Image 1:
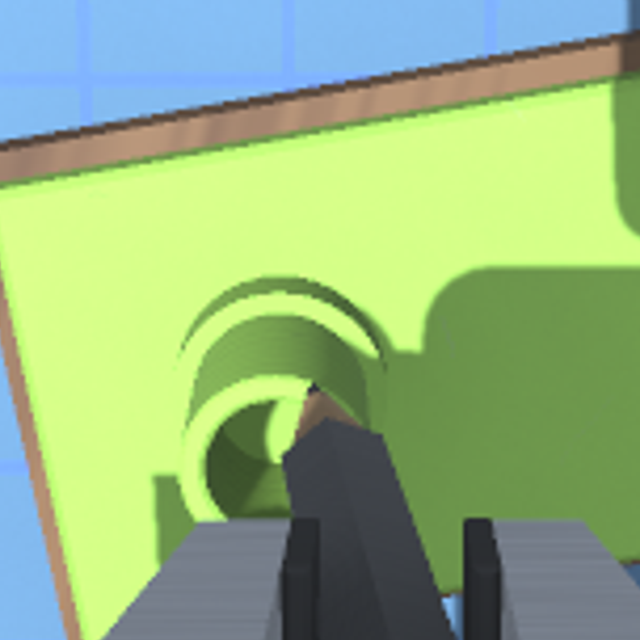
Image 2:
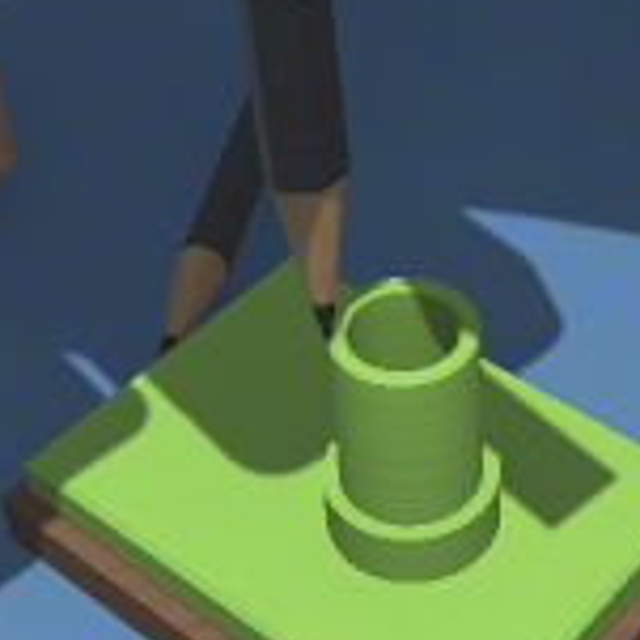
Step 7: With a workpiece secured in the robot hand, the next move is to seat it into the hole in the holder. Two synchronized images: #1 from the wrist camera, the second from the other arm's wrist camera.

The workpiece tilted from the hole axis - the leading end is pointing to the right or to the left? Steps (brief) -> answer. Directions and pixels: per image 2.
Leading end at (327, 337)
30 mm back along its center line: (297, 101)
If it were straight, that would be at (306, 115)
The difference has a component of 8.9 px to the left
At about 10.12 px/mm, that's 8.9 / 10.12 = 0.9 mm
Its back end leans asin(0.9 / 30) = 2° that way, so its leading end points to the right
Answer: Right
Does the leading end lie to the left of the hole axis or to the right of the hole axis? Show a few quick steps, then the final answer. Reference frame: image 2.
Leading end at (327, 337), hole at (403, 327)
Gap along the axis ≈ 1.3 mm
Pushed straight in, it lands at (328, 345)
Its miss has a component of 75.8 px to the left
Scale that way ≈ 9.06 px/mm
Offset = 75.8 / 9.06 = 8.4 mm
Answer: Left
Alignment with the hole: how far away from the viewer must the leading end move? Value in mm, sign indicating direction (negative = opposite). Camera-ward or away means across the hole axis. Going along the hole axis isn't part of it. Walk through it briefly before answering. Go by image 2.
Image 2: leading end at (327, 337), hole at (403, 327)
Image 1: leading end at (312, 388), hole at (276, 471)
Let g be the gap along the axis, d the offset away from image 2's camera, and s the offset to the right in image 2
s ≈ -8.4 mm
In image 2 it looks -0.6 mm out along the axis: 0.73 g + 0.69 d + 0.02 s = -0.6
In image 1 it looks 2.8 mm across the axis (right is positive): 0.84 d - 0.54 s = 2.8
Solving: g = 1.4 mm, d = -2.1 mm
Answer: 2.1
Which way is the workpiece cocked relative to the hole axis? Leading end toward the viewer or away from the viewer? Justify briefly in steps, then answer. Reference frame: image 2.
If it were straight, the workpiece would be seen about 46° from end-on
It's seen about 51° from end-on
Its back end leans 51 - 46 = 5° away from the viewer, so its leading end points toward the viewer
Answer: Toward
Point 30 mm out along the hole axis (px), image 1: (269, 595)
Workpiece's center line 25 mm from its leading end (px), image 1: (340, 486)
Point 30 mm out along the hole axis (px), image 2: (390, 107)
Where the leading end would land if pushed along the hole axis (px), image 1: (312, 384)
